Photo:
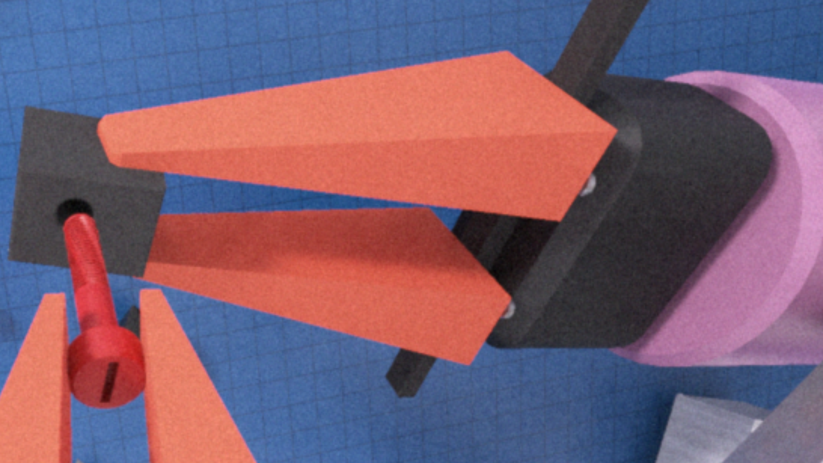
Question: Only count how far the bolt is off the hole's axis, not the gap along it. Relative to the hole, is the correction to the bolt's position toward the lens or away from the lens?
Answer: Away from the lens
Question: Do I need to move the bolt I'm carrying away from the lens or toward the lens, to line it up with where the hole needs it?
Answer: I need to move it away from the lens.
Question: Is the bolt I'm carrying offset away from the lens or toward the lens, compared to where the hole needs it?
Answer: It's offset toward the lens.
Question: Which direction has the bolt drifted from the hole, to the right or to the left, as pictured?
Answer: It has drifted to the right.
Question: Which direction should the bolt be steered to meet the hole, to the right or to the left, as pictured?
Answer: It should be steered to the left.
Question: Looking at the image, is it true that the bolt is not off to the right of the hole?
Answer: No
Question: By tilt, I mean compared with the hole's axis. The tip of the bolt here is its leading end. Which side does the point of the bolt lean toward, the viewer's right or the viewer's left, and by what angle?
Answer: The viewer's left, 5.4°
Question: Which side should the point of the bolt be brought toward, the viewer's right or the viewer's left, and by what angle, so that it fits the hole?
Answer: The viewer's right, 5.4°
